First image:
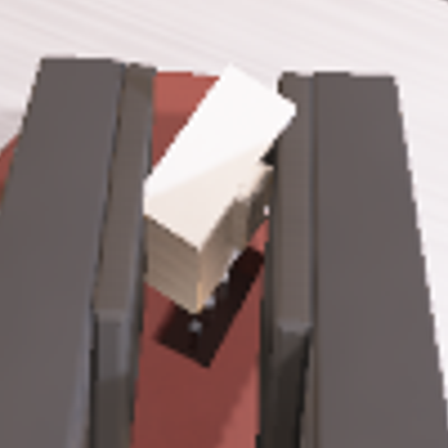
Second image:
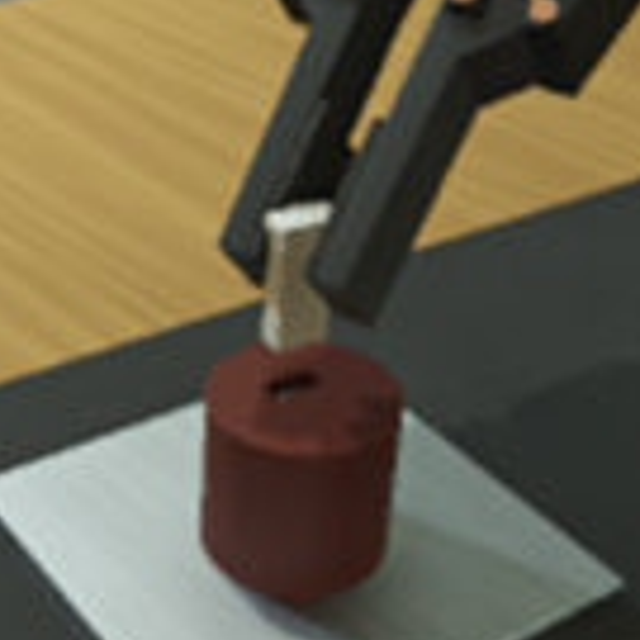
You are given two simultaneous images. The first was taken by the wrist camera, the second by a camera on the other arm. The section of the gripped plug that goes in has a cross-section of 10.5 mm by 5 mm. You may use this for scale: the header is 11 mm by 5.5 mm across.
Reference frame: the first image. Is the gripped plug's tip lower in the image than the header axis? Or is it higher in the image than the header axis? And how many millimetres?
Higher, 2 mm

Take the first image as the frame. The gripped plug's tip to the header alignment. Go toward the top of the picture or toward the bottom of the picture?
Down

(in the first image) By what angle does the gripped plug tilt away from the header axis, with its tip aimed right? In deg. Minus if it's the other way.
-0.2

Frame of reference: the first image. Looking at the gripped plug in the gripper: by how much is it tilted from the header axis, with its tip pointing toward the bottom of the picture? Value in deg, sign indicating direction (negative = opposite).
-0.1

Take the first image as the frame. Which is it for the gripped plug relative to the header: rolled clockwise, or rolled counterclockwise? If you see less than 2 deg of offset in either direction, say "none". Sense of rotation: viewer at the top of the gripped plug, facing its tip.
Clockwise

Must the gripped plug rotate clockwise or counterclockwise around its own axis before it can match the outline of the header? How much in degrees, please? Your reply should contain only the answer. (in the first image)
Counterclockwise, 6.3 deg

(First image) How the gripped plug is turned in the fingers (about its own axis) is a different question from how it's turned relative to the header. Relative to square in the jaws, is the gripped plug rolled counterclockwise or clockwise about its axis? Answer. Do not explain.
Clockwise

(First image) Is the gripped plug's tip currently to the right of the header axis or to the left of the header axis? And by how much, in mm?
0 mm
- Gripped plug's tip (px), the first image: (206, 245)
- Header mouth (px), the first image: (209, 297)
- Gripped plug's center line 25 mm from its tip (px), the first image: (213, 158)
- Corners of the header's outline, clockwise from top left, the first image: (210, 226), (268, 255), (208, 369), (149, 338)
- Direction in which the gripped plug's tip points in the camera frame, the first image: [0.04, 0.21, 0.98]
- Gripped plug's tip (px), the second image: (294, 339)
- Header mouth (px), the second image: (292, 384)
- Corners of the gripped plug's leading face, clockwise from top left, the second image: (262, 339), (312, 326), (326, 339), (276, 353)
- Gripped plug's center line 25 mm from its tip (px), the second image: (303, 219)
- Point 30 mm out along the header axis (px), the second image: (303, 245)
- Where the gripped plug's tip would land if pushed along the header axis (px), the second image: (290, 389)
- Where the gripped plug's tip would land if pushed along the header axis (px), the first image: (204, 277)
